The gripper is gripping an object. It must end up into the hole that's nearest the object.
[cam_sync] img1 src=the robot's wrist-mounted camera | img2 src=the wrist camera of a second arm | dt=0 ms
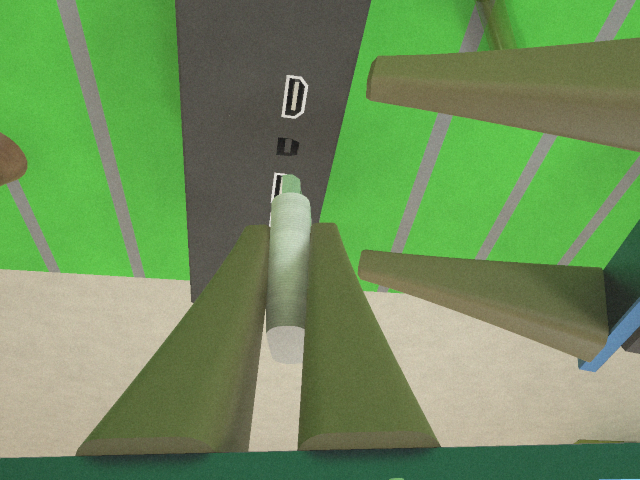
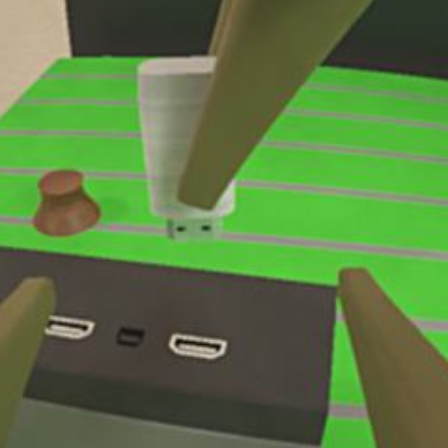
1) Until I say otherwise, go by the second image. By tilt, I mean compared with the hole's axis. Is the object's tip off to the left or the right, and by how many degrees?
The right, 2°
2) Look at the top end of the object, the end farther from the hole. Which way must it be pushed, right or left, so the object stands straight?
Right
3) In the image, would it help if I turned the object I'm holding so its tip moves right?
No
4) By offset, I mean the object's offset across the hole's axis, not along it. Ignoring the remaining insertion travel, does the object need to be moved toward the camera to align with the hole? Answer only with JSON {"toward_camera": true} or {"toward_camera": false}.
{"toward_camera": false}
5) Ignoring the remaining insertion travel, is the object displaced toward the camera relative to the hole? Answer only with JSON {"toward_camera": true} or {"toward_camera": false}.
{"toward_camera": true}
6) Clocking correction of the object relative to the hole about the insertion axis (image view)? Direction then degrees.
CW 11 deg
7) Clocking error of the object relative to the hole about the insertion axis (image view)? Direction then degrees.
CCW 11 deg
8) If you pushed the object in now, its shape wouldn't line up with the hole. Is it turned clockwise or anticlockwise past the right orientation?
It's turned anticlockwise past it.
